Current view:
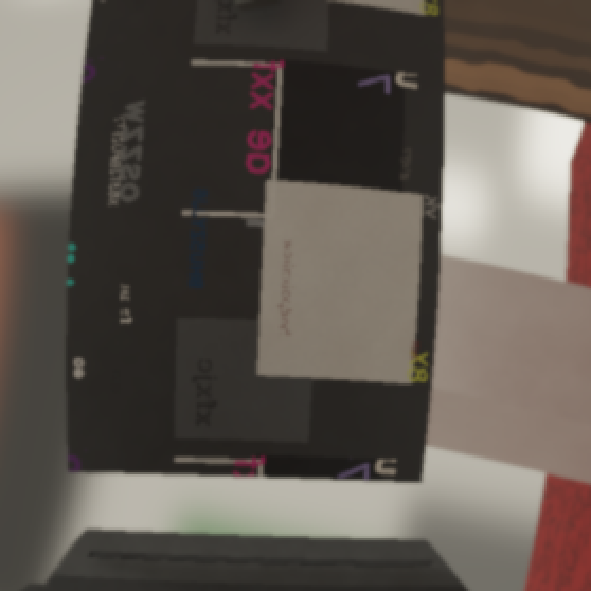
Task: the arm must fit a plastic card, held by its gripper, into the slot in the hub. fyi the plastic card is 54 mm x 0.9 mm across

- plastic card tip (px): (246, 477)
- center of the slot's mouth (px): (265, 560)
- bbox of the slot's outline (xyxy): [98, 552, 426, 565]
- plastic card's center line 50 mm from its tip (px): (262, 139)
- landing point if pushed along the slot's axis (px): (243, 560)
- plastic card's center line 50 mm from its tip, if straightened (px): (263, 139)
